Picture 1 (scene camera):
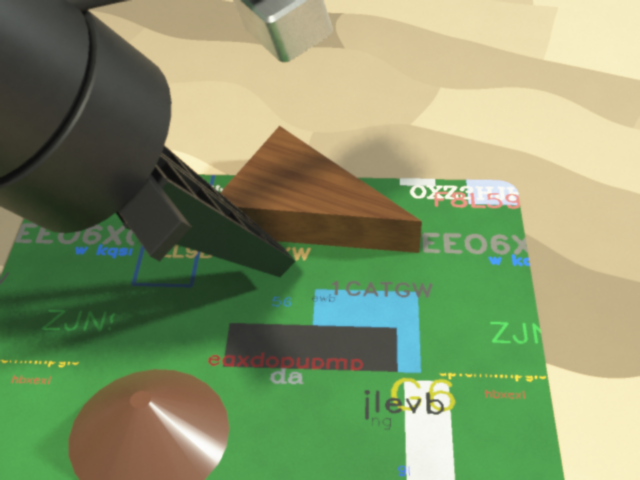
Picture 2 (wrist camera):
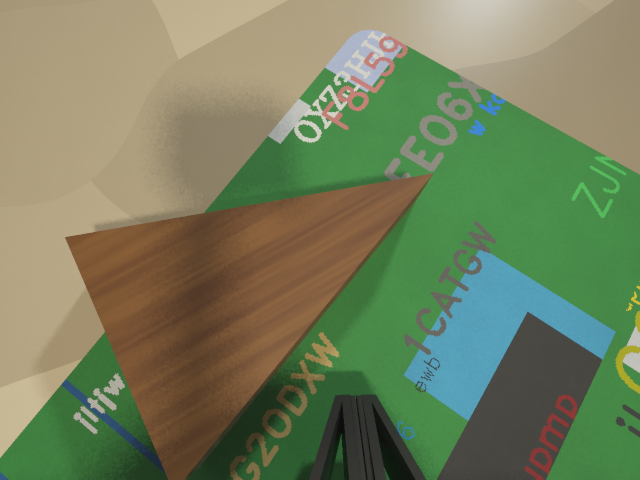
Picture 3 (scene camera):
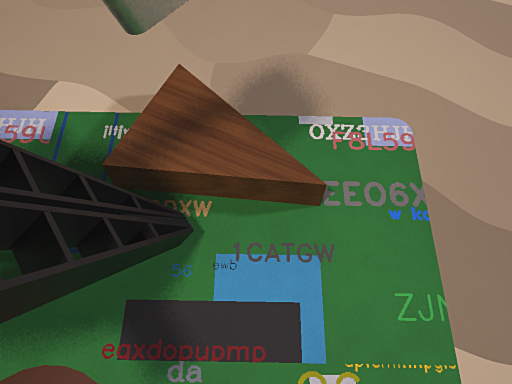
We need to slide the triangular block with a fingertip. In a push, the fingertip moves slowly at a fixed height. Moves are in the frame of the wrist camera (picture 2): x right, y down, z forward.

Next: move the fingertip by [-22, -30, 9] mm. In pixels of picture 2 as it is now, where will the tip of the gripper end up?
[278, 295]

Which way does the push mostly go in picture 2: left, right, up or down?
up

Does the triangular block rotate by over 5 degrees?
Yes

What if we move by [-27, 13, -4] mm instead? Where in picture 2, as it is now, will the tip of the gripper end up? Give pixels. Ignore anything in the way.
[252, 467]
